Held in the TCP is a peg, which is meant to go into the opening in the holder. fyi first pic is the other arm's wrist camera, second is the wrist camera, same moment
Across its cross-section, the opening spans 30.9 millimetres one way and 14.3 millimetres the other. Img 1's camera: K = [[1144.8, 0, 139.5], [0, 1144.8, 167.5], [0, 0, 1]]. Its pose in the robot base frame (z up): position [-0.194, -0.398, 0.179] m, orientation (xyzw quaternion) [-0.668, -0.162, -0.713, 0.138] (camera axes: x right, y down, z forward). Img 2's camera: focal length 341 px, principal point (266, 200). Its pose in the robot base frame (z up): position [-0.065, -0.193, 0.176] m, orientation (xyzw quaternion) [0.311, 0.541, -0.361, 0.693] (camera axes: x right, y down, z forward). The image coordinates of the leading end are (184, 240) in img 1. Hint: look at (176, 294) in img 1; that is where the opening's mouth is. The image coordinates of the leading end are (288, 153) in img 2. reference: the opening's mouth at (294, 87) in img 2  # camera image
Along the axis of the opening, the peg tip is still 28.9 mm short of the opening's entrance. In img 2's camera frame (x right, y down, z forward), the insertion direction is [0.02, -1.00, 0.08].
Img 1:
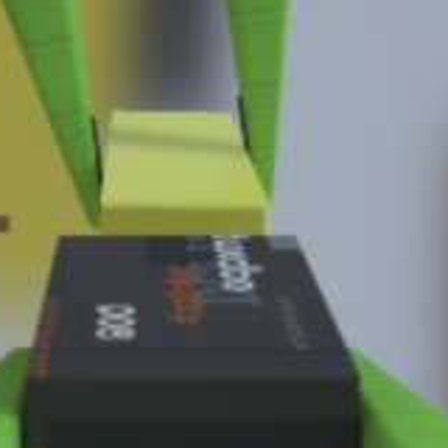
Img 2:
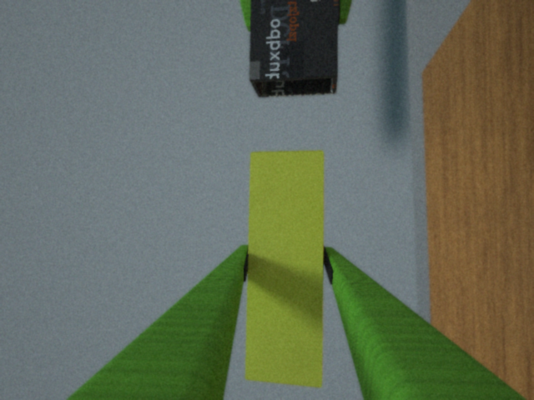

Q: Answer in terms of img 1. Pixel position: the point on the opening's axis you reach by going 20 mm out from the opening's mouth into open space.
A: (172, 255)
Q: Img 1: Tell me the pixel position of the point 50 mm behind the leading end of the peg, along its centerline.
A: (175, 175)
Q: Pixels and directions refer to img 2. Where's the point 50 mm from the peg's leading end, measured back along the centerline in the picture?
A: (286, 272)
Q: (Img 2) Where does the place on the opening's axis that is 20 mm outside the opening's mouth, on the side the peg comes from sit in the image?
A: (293, 133)
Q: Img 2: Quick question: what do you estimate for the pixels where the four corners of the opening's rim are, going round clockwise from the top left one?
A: (256, 82), (331, 78), (330, 92), (262, 95)
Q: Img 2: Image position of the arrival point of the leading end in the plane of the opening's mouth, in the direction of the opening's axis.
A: (289, 88)
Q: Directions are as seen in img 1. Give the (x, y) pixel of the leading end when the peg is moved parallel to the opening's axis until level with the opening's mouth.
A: (191, 294)
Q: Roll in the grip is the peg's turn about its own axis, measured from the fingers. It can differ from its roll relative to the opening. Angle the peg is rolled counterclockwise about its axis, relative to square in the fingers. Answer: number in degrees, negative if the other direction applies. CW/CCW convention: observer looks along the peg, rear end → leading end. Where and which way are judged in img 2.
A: 9.4
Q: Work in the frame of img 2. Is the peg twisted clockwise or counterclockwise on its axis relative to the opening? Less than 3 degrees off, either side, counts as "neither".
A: neither
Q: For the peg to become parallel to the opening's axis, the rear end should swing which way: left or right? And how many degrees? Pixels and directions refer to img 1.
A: 0.0 degrees
